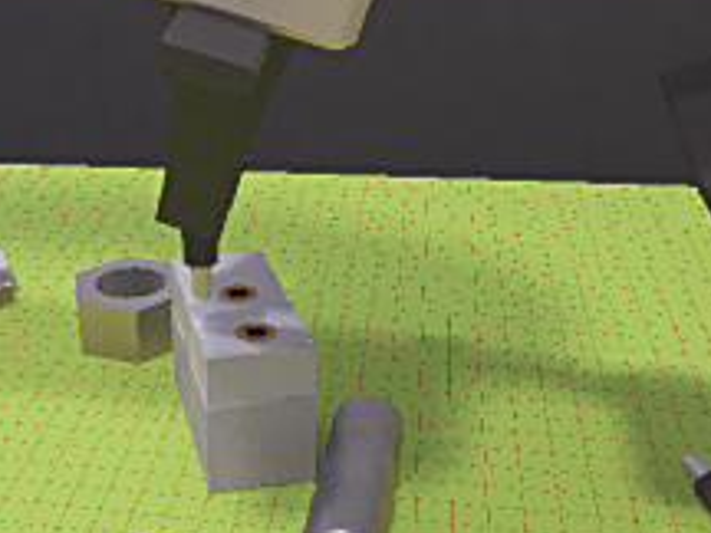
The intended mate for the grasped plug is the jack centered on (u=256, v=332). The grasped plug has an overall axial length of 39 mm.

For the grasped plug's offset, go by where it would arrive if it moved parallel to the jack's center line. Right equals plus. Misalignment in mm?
-13.9 mm

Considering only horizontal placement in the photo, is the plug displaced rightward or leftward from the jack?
It's displaced leftward.

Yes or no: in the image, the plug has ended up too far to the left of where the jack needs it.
Yes

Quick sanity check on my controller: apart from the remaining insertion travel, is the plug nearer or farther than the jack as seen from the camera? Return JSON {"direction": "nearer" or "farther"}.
{"direction": "farther"}

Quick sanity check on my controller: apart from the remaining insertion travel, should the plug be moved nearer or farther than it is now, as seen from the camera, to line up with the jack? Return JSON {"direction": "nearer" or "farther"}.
{"direction": "nearer"}
